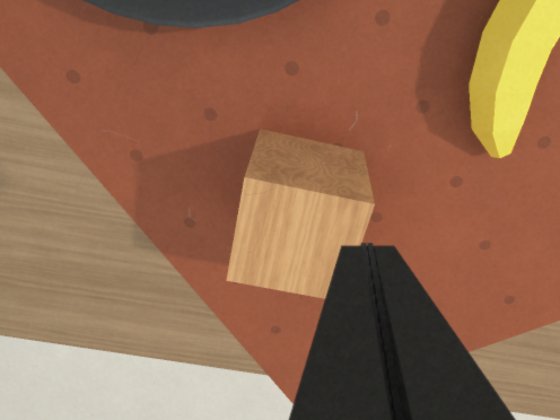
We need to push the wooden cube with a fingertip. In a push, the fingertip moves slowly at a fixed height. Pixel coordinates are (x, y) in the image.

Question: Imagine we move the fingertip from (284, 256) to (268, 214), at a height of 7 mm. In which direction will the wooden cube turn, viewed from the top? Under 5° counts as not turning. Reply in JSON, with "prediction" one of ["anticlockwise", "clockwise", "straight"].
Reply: {"prediction": "clockwise"}
